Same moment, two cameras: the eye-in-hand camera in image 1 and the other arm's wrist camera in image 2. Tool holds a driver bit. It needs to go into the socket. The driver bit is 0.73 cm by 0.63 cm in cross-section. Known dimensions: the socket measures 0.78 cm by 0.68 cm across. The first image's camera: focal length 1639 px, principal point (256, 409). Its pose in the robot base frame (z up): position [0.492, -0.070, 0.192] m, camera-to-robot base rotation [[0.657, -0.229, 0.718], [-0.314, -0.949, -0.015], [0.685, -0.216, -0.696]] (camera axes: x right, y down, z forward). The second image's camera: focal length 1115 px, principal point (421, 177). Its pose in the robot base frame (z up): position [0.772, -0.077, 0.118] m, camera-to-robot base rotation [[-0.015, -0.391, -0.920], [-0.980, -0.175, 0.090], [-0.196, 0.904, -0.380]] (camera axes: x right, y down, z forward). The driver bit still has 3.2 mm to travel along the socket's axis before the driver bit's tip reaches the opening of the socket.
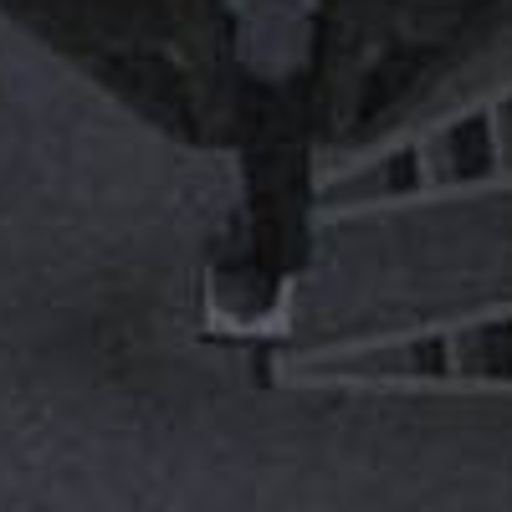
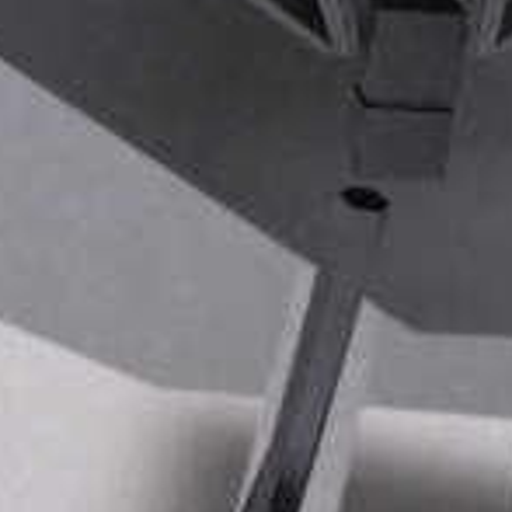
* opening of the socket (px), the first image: (247, 287)
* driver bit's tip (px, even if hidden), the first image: (281, 251)
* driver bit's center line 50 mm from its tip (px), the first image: (276, 122)
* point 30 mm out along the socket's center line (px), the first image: (258, 265)
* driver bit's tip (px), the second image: (365, 197)
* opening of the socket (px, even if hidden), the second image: (392, 165)
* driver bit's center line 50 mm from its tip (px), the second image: (282, 489)
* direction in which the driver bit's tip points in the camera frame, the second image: [0.27, -0.88, -0.39]
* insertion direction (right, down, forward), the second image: [0.13, -0.92, -0.36]
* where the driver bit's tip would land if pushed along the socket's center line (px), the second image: (367, 174)
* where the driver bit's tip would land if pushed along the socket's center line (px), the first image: (279, 254)
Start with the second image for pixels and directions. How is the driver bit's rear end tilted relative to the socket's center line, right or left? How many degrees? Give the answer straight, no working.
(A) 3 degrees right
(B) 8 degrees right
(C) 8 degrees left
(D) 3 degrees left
C
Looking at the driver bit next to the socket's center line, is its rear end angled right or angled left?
left
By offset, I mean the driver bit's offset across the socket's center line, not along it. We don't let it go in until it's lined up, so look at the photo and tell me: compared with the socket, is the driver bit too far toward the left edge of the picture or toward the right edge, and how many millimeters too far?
Toward the left edge, 3.1 mm
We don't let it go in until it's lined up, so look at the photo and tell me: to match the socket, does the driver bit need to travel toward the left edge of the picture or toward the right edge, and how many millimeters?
Toward the right edge, 3.1 mm
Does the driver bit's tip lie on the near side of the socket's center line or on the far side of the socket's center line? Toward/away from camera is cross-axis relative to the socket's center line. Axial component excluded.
near side
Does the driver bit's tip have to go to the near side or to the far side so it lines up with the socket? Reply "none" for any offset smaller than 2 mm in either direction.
far side
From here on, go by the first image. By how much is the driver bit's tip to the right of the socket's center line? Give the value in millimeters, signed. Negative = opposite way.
3.8
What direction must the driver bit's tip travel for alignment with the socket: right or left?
left
